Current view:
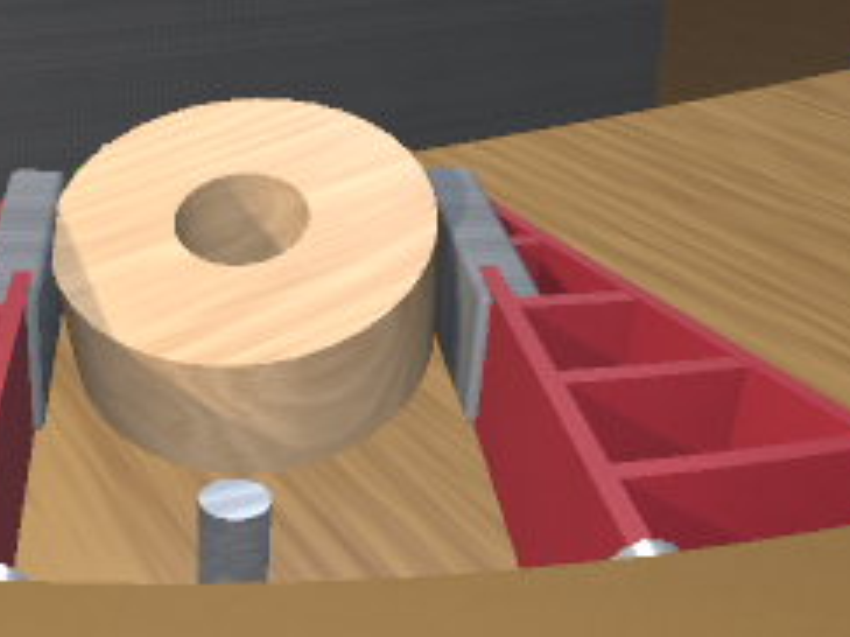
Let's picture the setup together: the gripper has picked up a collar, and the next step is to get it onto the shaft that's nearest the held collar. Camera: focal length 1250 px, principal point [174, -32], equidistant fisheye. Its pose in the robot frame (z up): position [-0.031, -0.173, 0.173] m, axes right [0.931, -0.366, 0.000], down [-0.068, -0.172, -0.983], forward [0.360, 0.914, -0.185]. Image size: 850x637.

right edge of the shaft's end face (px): [271, 499]
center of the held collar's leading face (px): [254, 330]
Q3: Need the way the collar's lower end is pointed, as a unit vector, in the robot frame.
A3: [0.23, 0.28, -0.93]
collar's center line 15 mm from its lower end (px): [243, 234]
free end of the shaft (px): [234, 498]
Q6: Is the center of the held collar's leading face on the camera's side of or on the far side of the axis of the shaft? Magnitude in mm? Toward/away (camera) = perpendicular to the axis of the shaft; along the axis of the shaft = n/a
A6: far side, 3.6 mm
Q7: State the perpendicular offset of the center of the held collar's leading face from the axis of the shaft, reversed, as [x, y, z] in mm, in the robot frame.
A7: [-3.1, -2.6, 0.0]
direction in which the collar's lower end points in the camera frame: [0.12, 0.85, 0.51]
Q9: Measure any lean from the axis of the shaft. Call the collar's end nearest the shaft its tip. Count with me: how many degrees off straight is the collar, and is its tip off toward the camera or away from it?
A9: 21 degrees, away from the camera.
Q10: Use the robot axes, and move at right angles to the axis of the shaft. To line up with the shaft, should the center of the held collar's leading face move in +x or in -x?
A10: -x
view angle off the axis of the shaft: 55°
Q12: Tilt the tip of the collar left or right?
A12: Left
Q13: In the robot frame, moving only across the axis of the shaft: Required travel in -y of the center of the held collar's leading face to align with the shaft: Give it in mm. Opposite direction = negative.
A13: 2.6
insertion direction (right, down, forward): [0.00, 0.98, 0.19]
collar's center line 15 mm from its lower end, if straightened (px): [257, 206]
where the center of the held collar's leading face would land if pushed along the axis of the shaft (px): [249, 481]
